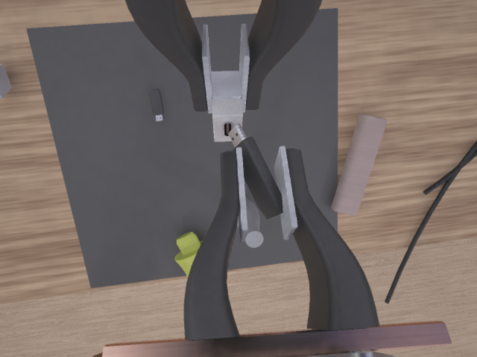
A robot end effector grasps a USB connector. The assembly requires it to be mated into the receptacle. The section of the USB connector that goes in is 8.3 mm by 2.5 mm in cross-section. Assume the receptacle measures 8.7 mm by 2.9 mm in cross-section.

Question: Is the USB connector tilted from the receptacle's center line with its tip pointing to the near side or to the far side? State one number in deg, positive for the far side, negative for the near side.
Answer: -18
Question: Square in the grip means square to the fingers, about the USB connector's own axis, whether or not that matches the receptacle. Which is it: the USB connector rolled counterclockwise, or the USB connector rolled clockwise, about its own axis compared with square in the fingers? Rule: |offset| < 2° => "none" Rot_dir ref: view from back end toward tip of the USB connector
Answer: Clockwise
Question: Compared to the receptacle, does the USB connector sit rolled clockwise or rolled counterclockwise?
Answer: Clockwise
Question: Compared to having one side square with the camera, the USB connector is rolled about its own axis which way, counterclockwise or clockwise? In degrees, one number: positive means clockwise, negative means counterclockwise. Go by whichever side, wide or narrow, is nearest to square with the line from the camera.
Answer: 35
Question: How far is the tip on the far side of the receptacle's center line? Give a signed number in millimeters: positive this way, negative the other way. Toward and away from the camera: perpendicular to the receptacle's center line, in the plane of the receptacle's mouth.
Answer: -2.6
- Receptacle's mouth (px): (227, 129)
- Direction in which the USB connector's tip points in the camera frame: [-0.43, -0.89, 0.13]
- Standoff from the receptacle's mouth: 1.6 mm
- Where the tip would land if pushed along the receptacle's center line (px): (233, 125)
